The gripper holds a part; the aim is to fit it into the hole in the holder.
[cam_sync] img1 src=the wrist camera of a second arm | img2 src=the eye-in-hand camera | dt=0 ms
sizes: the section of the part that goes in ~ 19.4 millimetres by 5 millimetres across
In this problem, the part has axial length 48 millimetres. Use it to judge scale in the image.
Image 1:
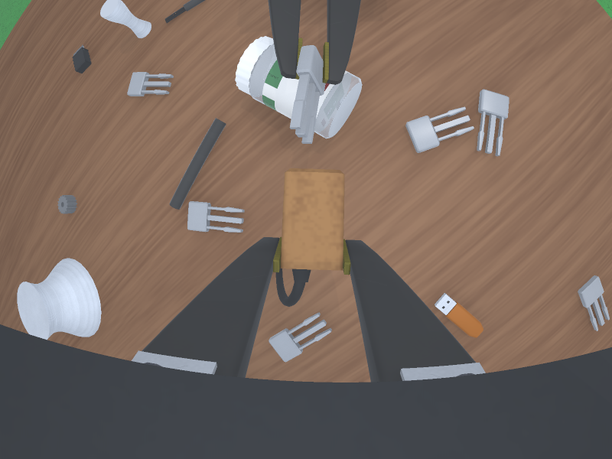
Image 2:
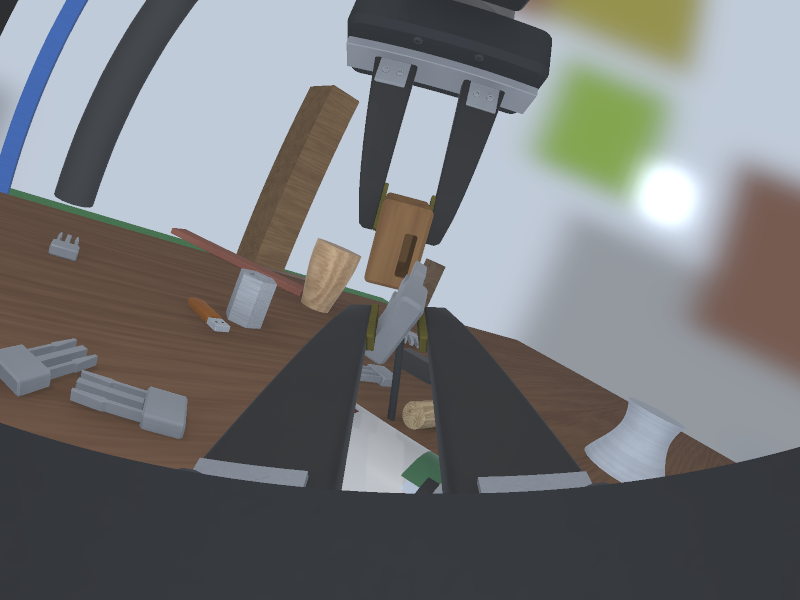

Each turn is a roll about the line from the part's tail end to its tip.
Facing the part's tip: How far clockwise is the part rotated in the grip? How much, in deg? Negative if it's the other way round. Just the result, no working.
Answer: -32
